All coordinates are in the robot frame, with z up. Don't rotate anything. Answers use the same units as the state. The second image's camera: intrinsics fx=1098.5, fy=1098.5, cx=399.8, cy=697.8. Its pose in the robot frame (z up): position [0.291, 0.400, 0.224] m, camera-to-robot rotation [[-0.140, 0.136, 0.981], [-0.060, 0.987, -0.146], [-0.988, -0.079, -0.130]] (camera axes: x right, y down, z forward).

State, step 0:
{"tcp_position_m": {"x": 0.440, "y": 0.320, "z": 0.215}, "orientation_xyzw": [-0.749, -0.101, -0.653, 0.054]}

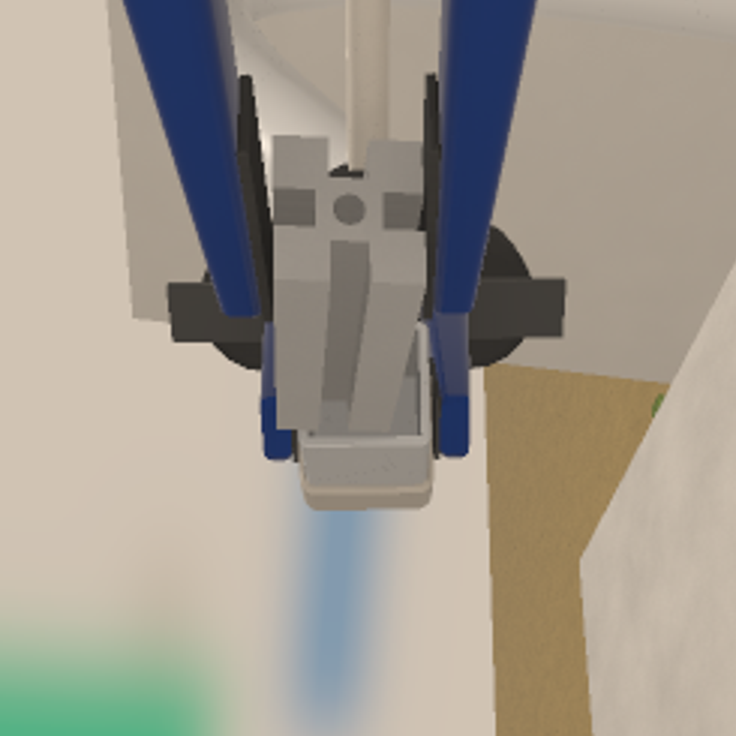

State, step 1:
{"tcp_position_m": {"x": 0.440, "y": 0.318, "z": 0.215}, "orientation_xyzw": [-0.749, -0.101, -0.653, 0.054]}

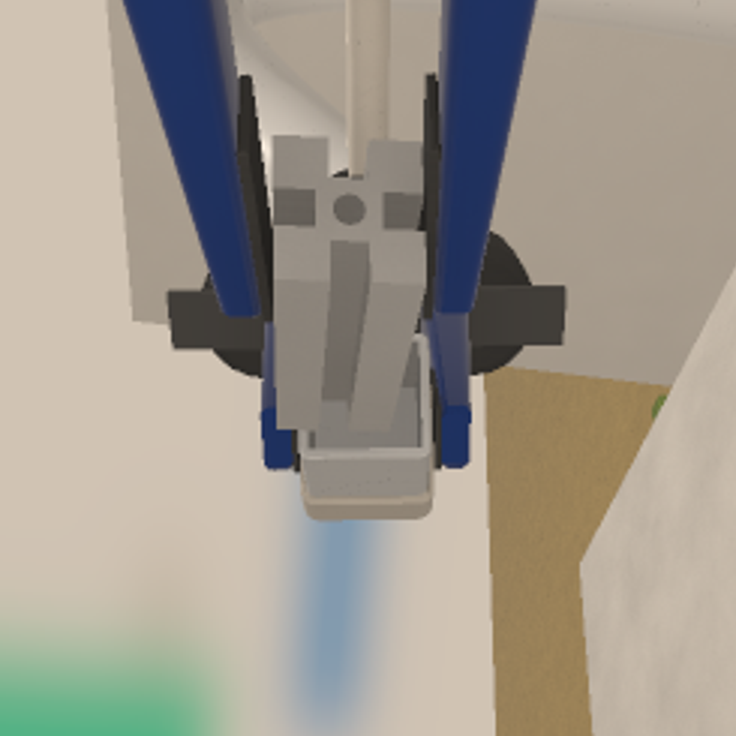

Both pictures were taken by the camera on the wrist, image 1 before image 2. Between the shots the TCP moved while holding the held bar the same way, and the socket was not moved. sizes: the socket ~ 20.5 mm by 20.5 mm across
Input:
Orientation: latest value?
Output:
[-0.749, -0.101, -0.653, 0.054]
